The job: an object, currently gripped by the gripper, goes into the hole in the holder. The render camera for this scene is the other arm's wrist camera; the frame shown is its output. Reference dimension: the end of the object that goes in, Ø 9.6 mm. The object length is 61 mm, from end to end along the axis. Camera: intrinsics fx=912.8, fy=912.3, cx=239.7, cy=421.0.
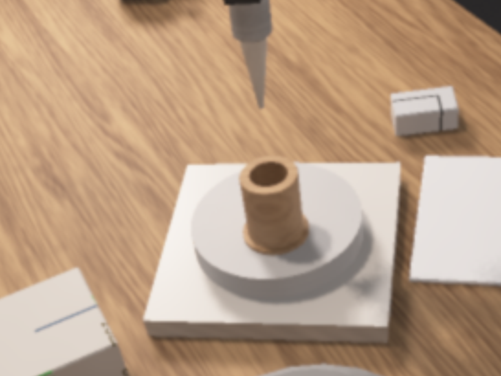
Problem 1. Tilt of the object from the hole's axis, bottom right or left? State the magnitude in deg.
Left, 0.7°
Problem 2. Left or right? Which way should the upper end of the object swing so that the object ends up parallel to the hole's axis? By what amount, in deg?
Left, 0.7°
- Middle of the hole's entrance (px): [268, 174]
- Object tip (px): [261, 107]
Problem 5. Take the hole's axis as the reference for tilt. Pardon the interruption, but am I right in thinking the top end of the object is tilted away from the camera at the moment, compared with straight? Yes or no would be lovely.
Yes
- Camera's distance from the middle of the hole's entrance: 34.6 cm
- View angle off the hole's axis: 51.9°
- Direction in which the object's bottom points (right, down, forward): [0.13, 0.67, 0.73]
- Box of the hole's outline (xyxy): [248, 161, 288, 186]
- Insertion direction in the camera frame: [0.13, 0.59, 0.80]
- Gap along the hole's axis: 28.3 mm
